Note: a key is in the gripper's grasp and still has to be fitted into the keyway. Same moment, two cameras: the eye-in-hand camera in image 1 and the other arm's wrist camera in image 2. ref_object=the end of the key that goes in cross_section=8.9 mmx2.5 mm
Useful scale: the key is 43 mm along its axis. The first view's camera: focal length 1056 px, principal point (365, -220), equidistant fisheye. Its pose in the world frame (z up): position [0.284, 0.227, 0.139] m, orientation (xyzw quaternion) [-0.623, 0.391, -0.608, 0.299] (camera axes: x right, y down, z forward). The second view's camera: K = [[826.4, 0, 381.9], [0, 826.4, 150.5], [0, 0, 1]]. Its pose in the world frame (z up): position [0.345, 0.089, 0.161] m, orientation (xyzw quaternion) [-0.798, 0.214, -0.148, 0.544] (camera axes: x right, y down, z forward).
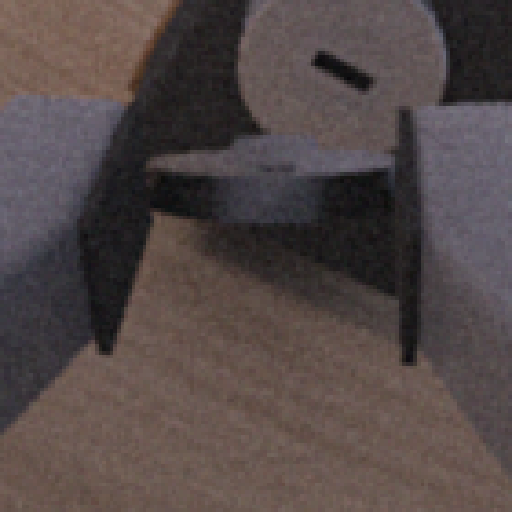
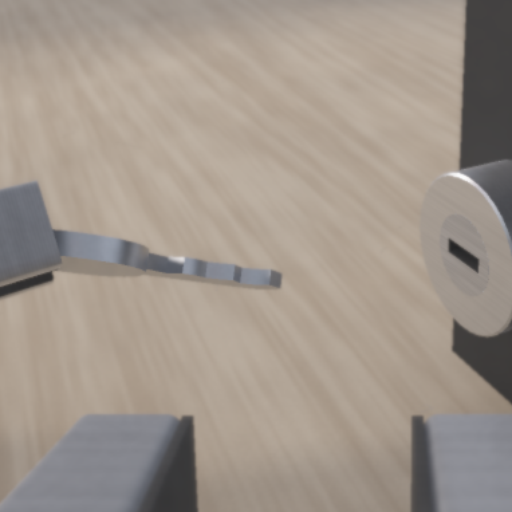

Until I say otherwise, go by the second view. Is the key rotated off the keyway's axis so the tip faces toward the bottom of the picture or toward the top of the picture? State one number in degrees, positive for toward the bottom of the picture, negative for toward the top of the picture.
+22
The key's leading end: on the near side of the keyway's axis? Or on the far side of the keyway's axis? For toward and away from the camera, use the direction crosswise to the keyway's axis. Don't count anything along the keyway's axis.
Far side
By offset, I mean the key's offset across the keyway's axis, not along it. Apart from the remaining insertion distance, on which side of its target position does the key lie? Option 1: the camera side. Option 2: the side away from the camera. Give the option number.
2
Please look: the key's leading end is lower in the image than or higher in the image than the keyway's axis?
Higher
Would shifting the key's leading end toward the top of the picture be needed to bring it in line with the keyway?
No
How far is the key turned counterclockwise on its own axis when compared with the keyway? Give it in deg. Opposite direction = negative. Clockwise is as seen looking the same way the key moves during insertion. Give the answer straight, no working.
+32
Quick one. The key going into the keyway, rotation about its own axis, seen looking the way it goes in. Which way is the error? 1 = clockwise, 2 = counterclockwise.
2
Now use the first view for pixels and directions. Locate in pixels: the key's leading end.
(278, 146)
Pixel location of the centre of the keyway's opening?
(342, 71)
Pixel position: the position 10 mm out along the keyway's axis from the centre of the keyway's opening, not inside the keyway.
(344, 100)
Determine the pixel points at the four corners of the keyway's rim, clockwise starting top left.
(319, 47), (376, 78), (365, 94), (309, 63)
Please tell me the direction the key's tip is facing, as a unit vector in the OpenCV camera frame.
[-0.08, 0.25, 0.96]
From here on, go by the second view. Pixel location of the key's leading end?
(278, 281)
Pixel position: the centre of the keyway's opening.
(463, 255)
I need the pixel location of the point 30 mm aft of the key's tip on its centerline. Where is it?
(93, 256)
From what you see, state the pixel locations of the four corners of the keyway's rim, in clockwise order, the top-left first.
(448, 237), (479, 259), (478, 273), (448, 251)
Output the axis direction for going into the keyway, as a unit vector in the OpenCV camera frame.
[0.86, -0.18, 0.47]
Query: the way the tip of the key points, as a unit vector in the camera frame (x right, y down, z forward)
[0.88, 0.19, 0.42]
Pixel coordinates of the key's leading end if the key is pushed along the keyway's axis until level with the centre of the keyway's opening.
(435, 238)
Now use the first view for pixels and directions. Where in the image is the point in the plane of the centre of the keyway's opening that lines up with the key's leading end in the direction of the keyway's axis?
(285, 45)
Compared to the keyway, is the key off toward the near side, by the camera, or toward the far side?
Toward the near side, 4 mm.
